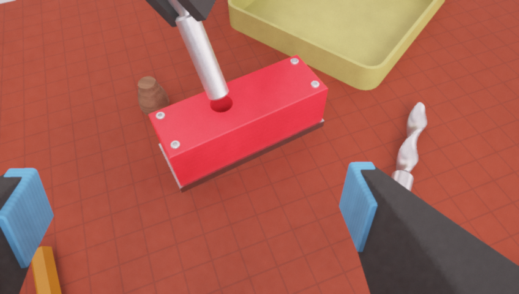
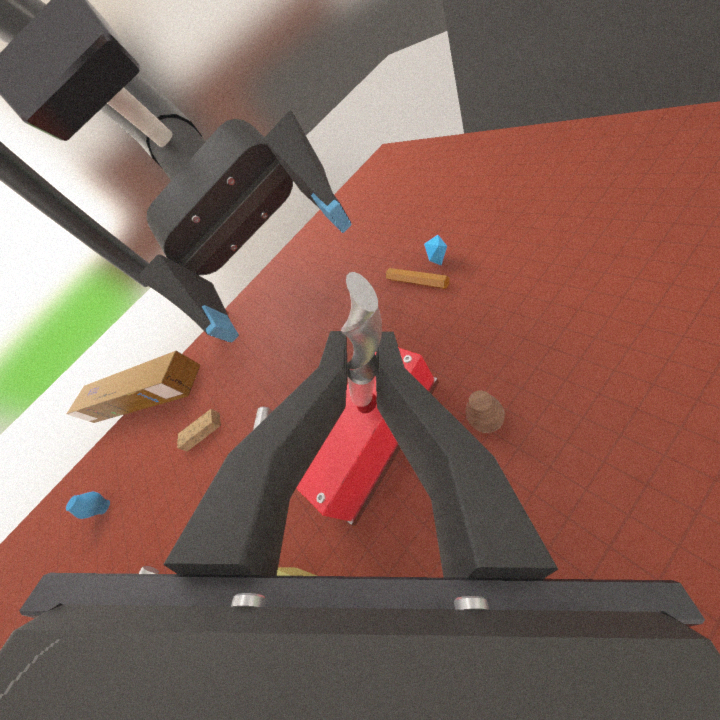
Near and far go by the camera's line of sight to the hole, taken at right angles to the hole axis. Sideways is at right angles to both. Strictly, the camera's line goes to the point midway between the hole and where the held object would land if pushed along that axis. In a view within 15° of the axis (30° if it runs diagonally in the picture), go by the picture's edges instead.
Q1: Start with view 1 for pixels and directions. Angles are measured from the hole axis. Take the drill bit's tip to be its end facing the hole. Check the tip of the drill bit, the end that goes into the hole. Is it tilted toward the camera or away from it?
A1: Toward the camera
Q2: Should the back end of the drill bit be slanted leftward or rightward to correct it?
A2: It should be slanted rightward.
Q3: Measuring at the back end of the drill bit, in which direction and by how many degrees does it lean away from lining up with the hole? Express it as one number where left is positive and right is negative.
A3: +12.7°
